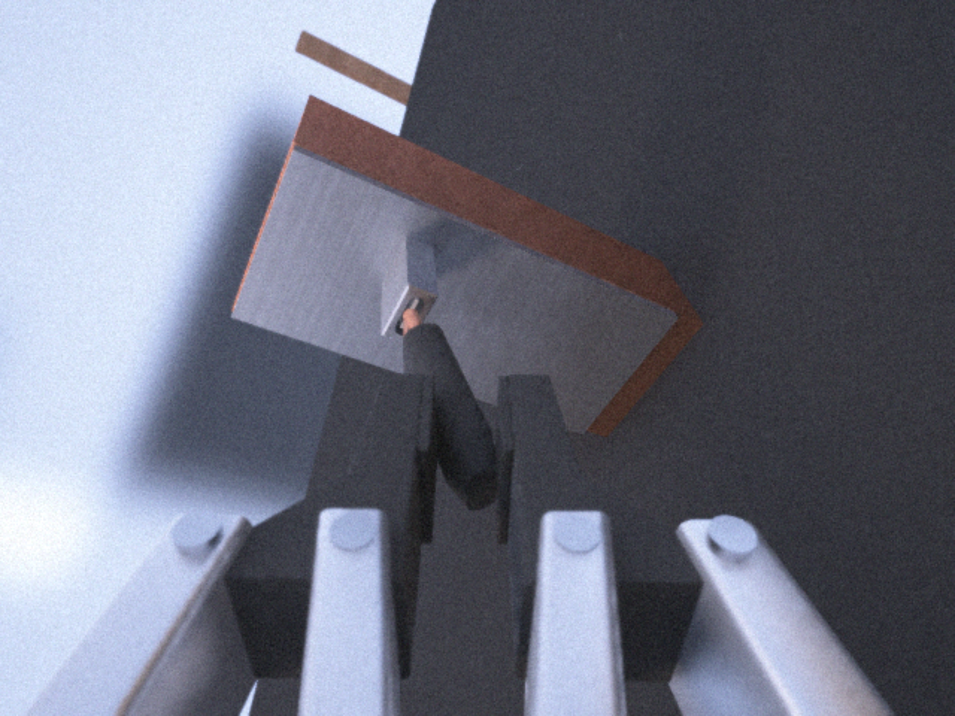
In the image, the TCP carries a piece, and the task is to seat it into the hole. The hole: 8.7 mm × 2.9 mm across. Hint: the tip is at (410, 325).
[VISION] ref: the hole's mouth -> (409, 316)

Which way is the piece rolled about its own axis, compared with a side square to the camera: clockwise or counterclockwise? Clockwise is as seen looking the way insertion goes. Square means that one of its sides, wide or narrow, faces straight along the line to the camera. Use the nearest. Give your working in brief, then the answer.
Across its tip, its midline runs from (403, 327) to (417, 324)
Square to the camera, that would run from (403, 328) to (416, 322)
So it's rolled about 16° clockwise
Final answer: clockwise

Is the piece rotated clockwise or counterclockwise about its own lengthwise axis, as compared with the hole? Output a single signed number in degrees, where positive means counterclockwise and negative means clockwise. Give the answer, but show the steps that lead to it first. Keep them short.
Across its tip, its midline runs from (403, 327) to (417, 324)
Matched to the hole, that would run from (403, 324) to (416, 326)
So it's rolled about 27° counterclockwise
Final answer: 27

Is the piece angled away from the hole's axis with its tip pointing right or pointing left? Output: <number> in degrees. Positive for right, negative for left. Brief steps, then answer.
Tip at (410, 325)
30 mm back along its center line: (468, 459)
If it were straight, that would be at (415, 449)
The difference has a component of 53.5 px right
At about 7.1 px/mm, that's 53.5 / 7.1 = 7.5 mm
Its back end leans asin(7.5 / 30) = 14° that way, so its tip points left
Final answer: -14

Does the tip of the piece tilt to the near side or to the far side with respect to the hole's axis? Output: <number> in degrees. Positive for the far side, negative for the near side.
-8

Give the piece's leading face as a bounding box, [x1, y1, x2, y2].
[402, 307, 417, 343]

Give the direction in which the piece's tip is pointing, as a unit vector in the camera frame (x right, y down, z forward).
[-0.34, -0.67, 0.66]

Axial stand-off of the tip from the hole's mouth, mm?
3.0 mm

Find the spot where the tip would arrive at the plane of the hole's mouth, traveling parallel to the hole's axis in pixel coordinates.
(409, 316)

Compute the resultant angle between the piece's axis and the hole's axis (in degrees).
16°
